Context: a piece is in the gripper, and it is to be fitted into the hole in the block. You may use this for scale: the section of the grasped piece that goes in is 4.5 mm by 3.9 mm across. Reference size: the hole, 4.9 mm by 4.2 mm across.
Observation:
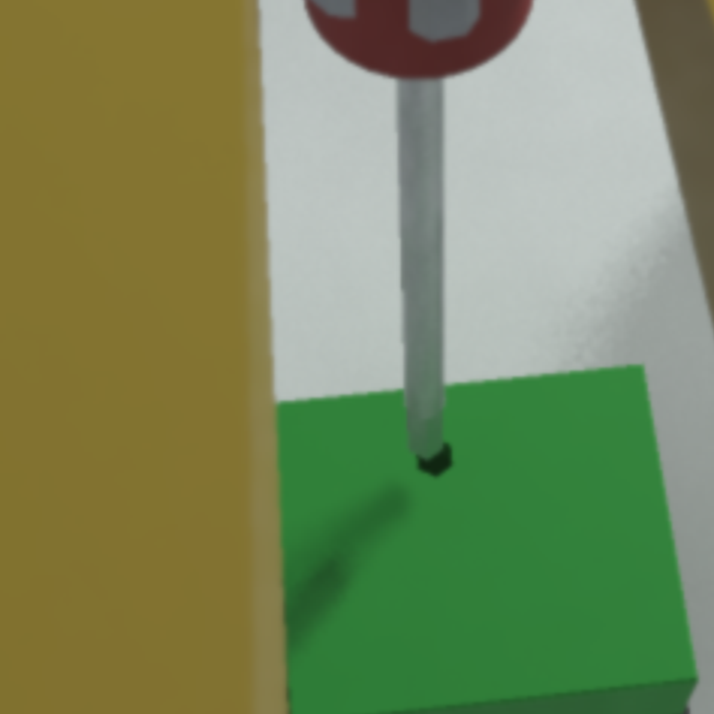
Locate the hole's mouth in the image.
[434, 457]
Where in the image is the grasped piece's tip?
[425, 441]
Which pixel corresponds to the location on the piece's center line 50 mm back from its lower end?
[421, 202]
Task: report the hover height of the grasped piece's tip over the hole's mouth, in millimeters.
9.3 mm
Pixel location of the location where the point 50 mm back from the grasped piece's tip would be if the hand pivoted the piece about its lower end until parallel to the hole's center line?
[427, 283]
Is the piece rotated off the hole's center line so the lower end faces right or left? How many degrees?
Right, 1°
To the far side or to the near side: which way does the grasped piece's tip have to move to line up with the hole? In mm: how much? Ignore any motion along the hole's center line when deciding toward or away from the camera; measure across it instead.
Far side, 1.0 mm
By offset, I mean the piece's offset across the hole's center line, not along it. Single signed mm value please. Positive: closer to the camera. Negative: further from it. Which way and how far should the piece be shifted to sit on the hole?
-1.0
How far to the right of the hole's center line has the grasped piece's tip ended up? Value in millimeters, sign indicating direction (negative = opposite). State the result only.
-1.1
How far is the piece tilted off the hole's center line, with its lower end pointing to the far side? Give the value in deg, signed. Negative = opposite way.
-10
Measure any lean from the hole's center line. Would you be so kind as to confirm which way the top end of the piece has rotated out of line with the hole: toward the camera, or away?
Away
